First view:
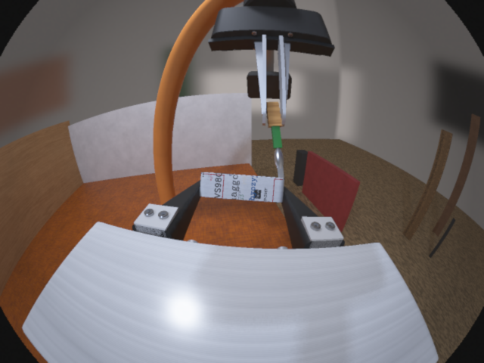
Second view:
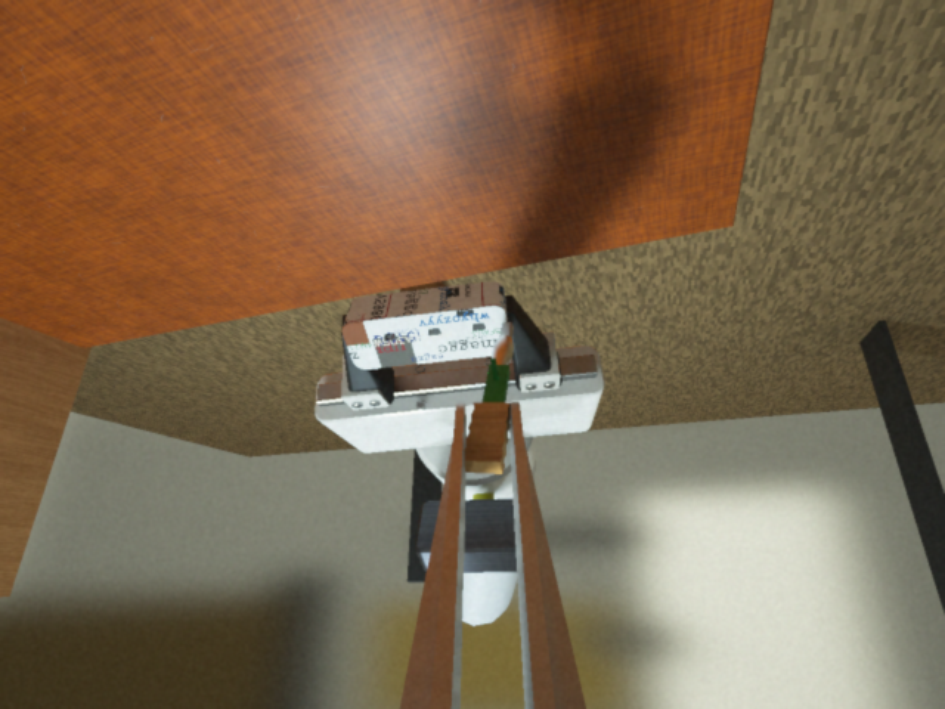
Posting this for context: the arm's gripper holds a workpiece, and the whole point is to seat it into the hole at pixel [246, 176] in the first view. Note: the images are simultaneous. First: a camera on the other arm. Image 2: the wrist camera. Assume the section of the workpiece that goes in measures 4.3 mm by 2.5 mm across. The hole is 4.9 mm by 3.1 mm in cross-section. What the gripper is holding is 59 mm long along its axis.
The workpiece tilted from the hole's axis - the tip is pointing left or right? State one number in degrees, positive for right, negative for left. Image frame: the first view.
+9
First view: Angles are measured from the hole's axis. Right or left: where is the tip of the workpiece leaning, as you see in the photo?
right
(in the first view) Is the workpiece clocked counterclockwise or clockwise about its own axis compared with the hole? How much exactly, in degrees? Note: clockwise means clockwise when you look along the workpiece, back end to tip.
Hard to tell from this view: somewhere between 30° clockwise and 4° counterclockwise. A closer look or another angle would help.
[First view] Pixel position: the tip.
(280, 178)
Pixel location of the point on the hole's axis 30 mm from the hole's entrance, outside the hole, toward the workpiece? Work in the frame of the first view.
(249, 135)
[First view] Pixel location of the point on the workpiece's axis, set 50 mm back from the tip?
(273, 113)
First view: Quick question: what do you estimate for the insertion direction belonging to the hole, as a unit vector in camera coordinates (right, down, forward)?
[-0.07, 1.00, 0.00]
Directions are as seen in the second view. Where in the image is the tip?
(507, 325)
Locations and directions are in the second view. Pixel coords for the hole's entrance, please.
(434, 331)
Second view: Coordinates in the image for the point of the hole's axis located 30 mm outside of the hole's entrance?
(428, 392)
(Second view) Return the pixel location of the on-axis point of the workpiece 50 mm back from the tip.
(487, 439)
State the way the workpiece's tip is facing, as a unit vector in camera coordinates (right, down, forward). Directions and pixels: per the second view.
[0.14, -0.65, 0.74]
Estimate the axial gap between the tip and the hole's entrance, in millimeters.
0.5 mm
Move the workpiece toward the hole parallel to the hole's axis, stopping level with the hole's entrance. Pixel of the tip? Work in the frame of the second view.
(507, 324)
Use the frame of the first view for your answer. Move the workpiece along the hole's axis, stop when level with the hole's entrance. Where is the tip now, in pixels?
(280, 178)
